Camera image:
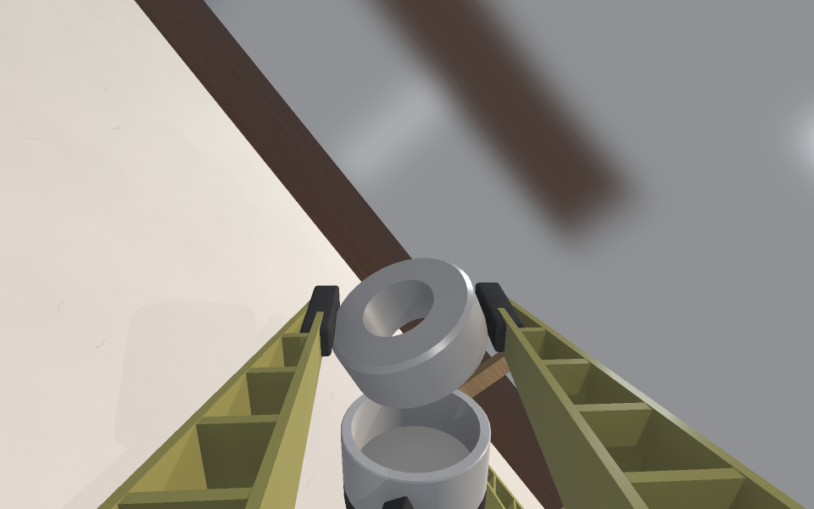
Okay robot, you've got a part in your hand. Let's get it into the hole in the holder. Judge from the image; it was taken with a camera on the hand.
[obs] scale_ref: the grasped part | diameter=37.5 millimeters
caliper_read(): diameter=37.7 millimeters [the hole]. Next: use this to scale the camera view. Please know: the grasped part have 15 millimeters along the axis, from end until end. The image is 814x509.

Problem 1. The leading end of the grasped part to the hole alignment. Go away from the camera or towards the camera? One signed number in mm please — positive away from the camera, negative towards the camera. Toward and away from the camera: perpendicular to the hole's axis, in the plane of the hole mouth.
5
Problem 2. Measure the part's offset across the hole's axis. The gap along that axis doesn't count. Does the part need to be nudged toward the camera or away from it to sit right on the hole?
Away from it
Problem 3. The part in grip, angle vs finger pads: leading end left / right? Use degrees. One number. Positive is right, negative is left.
22
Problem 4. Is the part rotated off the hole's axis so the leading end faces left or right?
Right
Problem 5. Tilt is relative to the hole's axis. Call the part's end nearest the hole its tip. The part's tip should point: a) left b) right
a
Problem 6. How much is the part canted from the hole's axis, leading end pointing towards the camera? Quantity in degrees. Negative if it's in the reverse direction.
-19
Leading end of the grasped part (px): [418, 344]
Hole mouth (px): [415, 423]
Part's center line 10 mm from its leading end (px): [404, 319]
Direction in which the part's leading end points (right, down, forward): [0.36, 0.74, 0.57]
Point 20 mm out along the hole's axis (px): [416, 364]
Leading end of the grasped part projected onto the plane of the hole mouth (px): [417, 435]
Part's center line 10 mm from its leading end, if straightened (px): [418, 310]
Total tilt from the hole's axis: 27°
